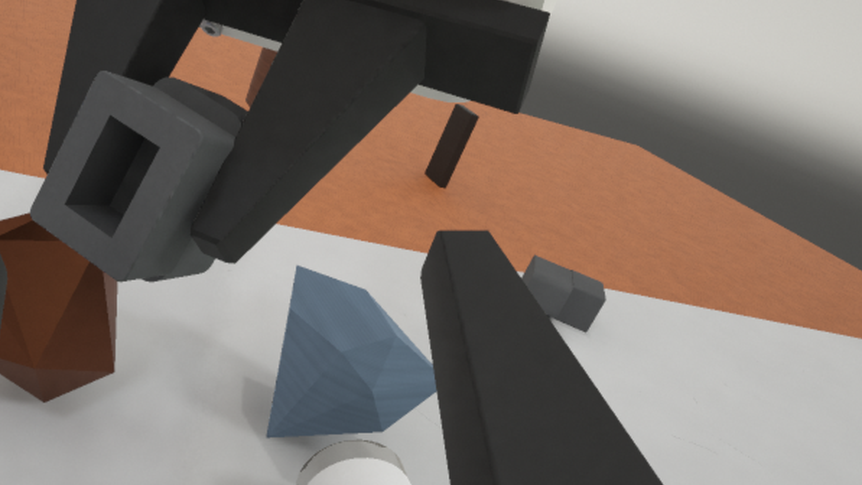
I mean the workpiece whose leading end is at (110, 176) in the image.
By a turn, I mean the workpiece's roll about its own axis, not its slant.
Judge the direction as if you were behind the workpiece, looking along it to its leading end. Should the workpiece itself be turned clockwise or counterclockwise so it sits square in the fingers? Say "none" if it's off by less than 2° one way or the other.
clockwise
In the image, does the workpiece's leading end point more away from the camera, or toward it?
toward
